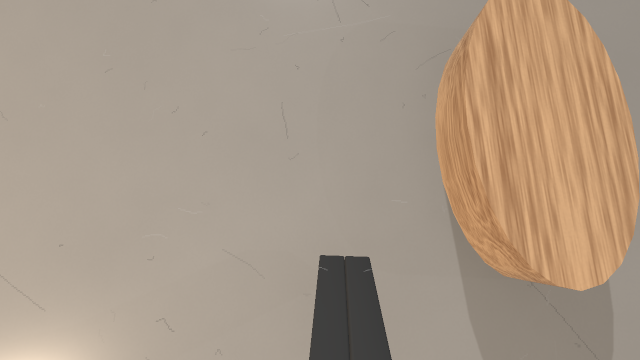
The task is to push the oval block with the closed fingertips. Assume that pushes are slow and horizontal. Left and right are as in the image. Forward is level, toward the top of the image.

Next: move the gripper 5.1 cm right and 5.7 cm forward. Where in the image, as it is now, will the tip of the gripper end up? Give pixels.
[487, 101]

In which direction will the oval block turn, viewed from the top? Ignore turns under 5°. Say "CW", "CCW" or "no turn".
CW
